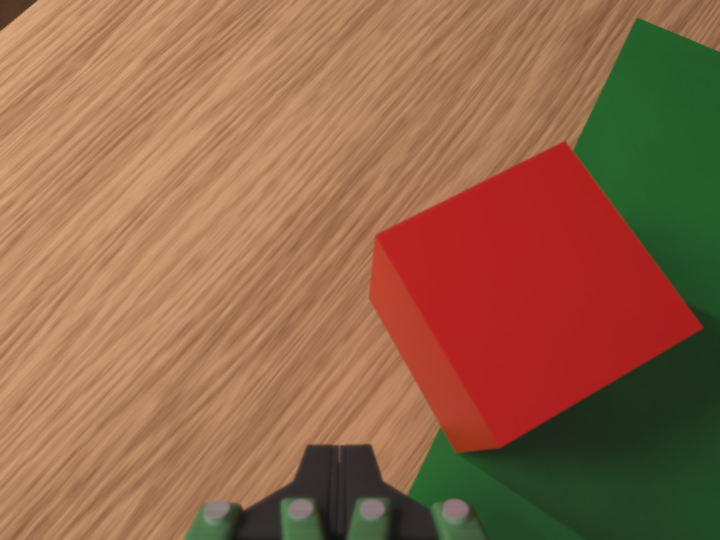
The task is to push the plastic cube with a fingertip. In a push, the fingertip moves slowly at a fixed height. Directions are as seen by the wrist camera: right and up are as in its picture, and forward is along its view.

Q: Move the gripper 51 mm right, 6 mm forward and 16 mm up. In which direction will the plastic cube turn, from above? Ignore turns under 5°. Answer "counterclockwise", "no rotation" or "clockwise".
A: counterclockwise

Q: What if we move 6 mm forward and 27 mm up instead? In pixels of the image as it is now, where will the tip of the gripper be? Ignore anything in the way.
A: [340, 357]
